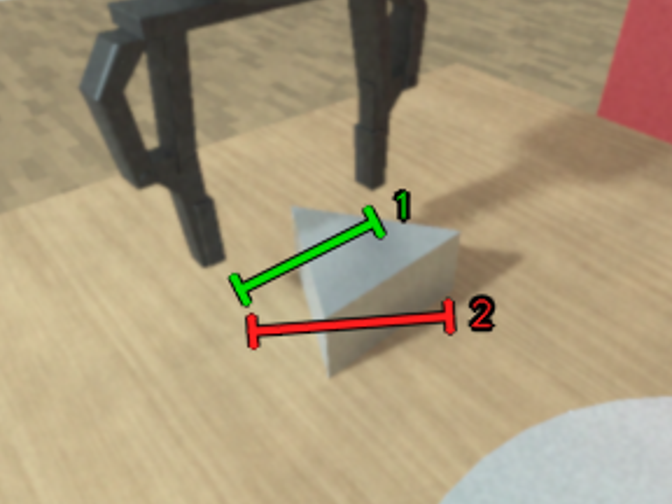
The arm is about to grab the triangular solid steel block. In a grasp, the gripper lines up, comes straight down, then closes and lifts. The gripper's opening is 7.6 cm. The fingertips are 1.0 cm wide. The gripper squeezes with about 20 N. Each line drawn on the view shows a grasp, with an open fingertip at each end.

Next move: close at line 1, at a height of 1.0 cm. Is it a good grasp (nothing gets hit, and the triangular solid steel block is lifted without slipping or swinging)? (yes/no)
no
